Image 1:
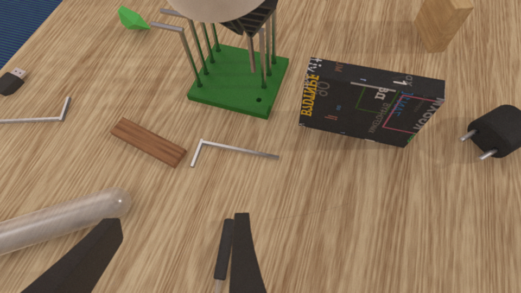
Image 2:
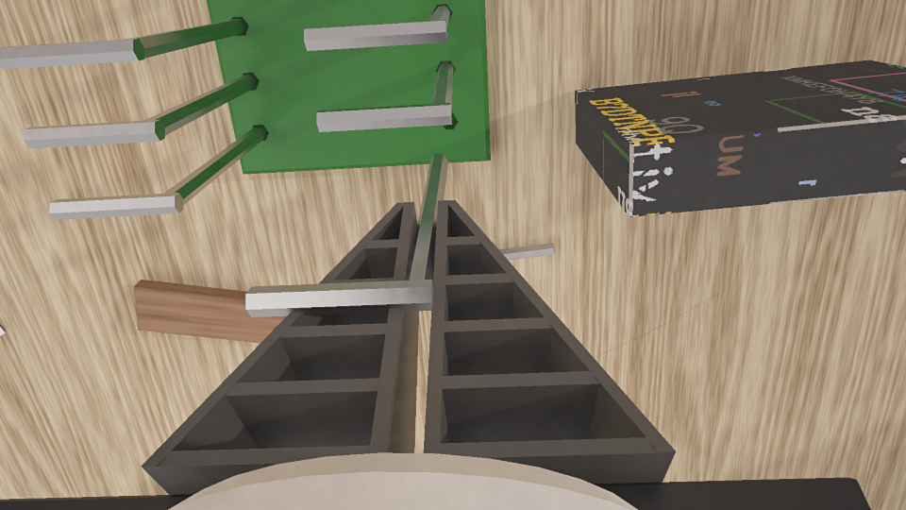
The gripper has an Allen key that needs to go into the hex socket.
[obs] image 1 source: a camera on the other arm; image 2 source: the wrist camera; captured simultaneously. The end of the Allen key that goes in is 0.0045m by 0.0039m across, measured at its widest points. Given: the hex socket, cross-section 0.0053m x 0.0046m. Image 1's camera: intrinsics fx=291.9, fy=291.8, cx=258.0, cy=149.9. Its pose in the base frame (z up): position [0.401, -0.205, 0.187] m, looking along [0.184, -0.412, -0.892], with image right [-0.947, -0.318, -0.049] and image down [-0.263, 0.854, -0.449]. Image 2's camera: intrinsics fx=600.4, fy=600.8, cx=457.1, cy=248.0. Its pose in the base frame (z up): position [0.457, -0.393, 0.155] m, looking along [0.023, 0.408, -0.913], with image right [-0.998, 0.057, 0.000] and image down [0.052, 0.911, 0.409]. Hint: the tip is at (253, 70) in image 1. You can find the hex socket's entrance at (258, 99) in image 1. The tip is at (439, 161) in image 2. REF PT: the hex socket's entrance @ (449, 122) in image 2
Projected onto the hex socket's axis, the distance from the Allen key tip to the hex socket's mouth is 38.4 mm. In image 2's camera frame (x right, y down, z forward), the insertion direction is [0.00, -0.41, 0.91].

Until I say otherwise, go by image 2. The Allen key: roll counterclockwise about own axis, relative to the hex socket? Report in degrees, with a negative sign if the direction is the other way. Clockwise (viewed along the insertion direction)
0
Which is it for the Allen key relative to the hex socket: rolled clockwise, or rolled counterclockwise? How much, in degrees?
0°
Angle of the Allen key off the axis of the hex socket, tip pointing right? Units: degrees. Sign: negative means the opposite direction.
+1
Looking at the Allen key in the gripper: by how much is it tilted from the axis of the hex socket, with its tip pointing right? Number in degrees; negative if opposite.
+1
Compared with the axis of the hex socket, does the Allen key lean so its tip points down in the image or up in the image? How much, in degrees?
0°
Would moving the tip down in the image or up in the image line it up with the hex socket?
up
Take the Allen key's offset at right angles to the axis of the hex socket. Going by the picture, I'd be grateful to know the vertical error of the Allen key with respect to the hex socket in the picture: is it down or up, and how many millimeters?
Down, 1 mm
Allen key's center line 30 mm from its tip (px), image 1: (250, 41)
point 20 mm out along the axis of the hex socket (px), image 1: (257, 85)
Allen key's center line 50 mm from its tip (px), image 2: (426, 241)
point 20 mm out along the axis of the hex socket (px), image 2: (448, 137)
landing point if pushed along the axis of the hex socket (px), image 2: (442, 126)
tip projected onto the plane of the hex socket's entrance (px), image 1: (256, 100)
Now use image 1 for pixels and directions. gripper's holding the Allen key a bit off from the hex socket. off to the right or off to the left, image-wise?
to the left
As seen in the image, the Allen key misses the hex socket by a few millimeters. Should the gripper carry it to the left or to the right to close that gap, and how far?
To the right, 2 mm
